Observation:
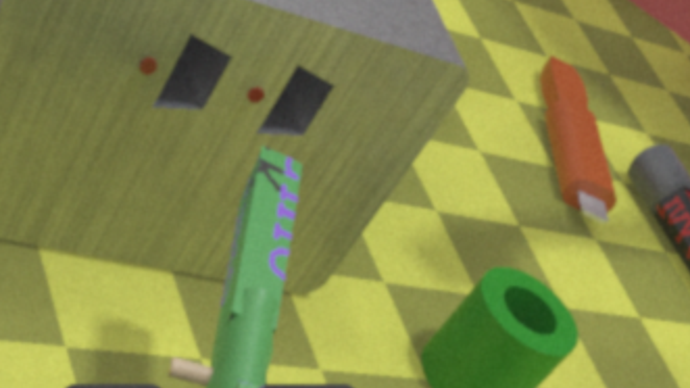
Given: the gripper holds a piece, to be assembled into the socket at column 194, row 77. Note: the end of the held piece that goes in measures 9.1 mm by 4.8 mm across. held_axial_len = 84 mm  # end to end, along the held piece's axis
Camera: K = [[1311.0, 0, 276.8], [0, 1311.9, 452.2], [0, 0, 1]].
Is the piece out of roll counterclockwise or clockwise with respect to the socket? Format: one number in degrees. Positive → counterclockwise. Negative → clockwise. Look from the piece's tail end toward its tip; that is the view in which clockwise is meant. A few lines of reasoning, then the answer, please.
Across its tip, its midline runs from (252, 171) to (292, 182)
Matched to the socket, that would run from (254, 168) to (290, 185)
So it's rolled about 13° counterclockwise
So: +13

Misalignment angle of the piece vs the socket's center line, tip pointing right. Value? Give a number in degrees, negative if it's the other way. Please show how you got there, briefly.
Tip at (272, 177)
20 mm back along its center line: (246, 326)
If it were straight, that would be at (318, 314)
The difference has a component of 72.2 px left
At about 9.93 px/mm, that's 72.2 / 9.93 = 7.3 mm
Its tail end leans asin(7.3 / 20) = 21° that way, so its tip points right
So: +21

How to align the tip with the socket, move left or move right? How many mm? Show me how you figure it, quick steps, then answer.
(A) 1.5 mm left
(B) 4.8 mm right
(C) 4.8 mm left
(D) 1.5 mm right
Tip at (272, 177), socket at (194, 77)
Gap along the axis ≈ 13.4 mm
Pushed straight in, it lands at (245, 96)
Its miss has a component of 42.8 px right
Scale that way ≈ 8.88 px/mm
Offset = 42.8 / 8.88 = 4.8 mm
So: C

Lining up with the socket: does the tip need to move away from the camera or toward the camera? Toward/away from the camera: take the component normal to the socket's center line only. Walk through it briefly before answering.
Tip at (272, 177), socket at (194, 77)
Gap along the axis ≈ 13.4 mm
Pushed straight in, it lands at (245, 96)
Its miss has a component of 33.7 px away from the camera
Scale that way ≈ 6.91 px/mm
Offset = 33.7 / 6.91 = 4.9 mm
So: toward

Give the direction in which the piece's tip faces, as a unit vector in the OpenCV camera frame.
[0.13, -0.86, 0.50]

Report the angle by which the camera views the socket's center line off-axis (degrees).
41

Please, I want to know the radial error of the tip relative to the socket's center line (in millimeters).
6.9
